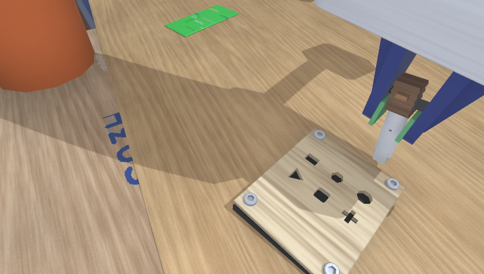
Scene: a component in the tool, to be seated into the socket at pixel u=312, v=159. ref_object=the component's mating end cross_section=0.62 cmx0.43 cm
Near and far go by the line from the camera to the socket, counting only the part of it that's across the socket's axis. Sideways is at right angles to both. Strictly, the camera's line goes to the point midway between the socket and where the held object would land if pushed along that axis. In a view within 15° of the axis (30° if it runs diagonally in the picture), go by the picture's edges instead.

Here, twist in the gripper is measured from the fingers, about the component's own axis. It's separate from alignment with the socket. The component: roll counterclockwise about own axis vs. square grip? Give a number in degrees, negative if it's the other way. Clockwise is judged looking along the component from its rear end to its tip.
0

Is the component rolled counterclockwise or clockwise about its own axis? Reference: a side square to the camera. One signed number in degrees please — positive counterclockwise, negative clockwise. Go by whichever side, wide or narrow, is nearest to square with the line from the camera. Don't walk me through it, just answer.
-12

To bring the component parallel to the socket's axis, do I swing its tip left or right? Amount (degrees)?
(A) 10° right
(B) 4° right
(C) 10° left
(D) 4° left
C

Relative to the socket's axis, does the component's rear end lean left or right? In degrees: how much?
Left, 10°

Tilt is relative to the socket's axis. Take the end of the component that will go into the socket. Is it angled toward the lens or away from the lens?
Toward the lens
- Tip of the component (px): [379, 159]
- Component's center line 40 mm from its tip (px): [406, 95]
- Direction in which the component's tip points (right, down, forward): [0.05, 0.74, 0.67]
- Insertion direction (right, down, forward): [-0.07, 0.65, 0.76]
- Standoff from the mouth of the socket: 4.2 mm
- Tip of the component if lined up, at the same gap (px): [314, 154]
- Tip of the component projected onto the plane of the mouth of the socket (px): [376, 164]
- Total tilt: 10°
